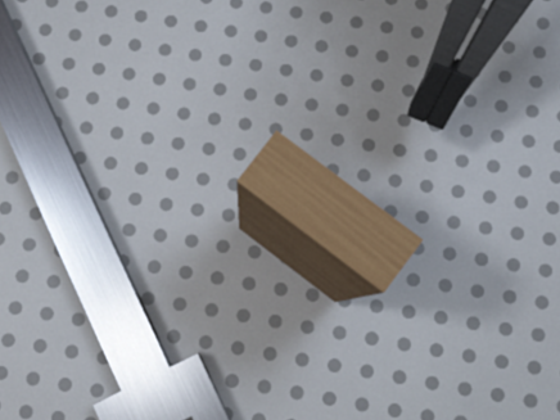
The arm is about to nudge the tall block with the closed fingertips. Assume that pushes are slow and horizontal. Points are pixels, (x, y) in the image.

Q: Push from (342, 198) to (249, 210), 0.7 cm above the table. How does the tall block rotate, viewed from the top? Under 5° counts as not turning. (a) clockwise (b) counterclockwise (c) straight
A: b
